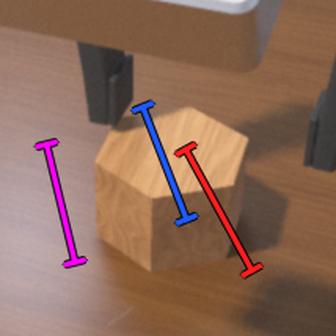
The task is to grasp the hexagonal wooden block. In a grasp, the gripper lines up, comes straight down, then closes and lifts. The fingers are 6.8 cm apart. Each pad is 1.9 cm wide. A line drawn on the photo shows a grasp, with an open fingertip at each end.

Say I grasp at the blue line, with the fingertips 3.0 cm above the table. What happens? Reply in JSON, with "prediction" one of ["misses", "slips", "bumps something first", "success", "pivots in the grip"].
{"prediction": "success"}
